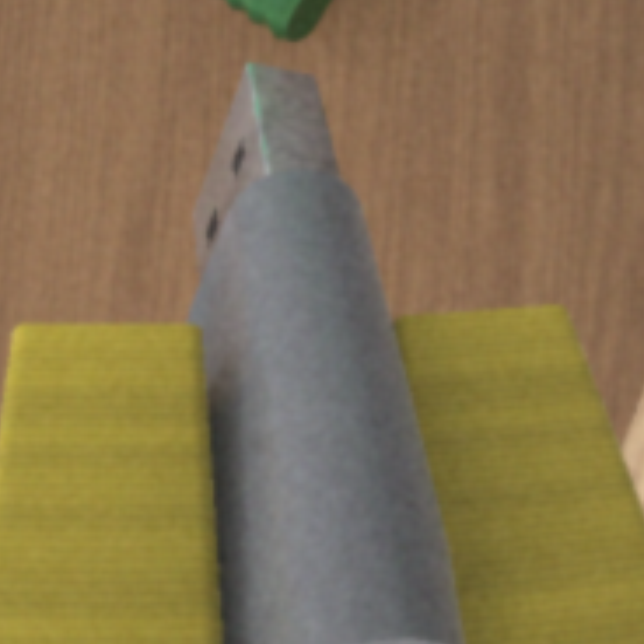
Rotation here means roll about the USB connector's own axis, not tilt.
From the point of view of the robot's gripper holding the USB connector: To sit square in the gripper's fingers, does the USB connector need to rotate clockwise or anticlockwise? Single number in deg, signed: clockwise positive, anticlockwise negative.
-14.3
